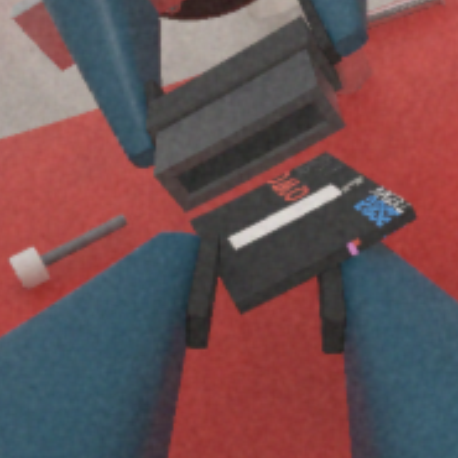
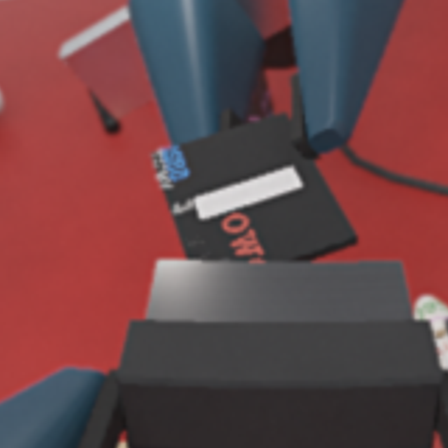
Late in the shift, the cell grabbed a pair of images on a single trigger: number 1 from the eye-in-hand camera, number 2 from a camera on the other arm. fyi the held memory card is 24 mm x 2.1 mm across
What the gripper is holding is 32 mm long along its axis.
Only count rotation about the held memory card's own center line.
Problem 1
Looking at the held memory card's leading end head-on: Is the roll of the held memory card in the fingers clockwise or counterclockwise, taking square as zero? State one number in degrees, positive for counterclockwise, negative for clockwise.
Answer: -26
